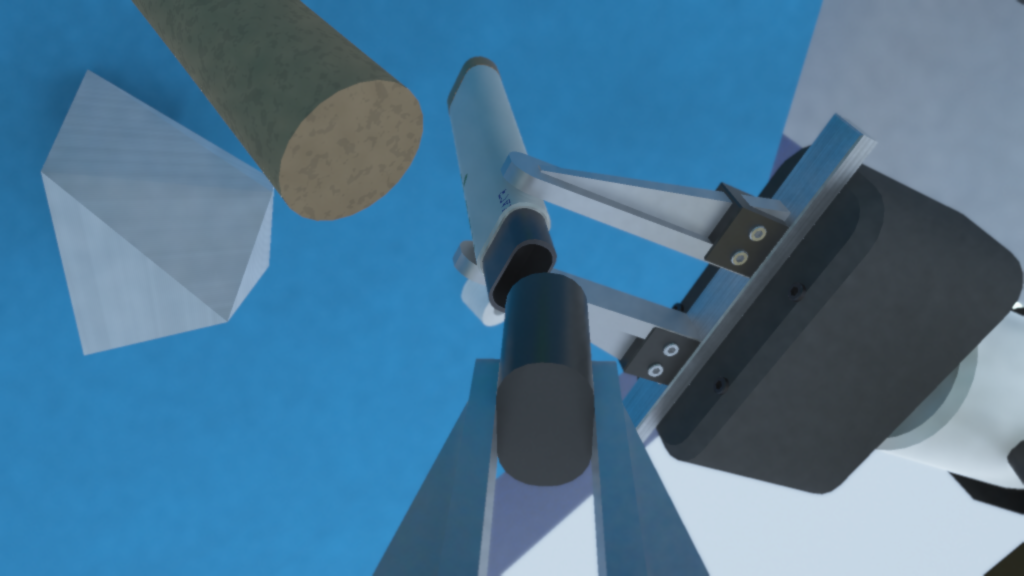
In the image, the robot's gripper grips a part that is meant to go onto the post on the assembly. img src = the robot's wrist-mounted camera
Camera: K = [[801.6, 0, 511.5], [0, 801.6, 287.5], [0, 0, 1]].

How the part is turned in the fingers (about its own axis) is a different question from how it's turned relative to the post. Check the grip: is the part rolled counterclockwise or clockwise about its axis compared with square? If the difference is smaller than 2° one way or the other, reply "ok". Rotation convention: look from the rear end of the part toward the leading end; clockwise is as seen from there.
ok
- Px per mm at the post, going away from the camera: 3.7
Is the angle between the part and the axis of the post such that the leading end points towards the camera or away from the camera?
Away
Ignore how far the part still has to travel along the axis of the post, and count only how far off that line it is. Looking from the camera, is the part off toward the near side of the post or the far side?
Near side
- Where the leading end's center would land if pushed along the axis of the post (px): (529, 269)
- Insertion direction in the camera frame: [-0.13, -0.56, 0.82]
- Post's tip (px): (522, 277)
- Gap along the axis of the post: 22 mm
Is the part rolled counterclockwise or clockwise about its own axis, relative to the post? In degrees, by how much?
27.7° counterclockwise
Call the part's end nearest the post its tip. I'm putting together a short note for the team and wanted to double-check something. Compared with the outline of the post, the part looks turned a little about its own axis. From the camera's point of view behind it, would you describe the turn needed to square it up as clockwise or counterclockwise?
Clockwise
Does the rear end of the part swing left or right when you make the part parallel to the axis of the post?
Right
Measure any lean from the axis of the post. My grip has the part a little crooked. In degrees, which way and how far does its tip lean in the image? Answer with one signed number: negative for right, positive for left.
-8.8°
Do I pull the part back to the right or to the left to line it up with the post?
left
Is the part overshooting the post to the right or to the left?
right
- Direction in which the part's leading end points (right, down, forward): [0.05, -0.49, 0.87]
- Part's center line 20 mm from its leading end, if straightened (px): (565, 397)
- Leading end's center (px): (546, 329)
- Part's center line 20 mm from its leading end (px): (545, 390)
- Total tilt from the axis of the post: 11.4°
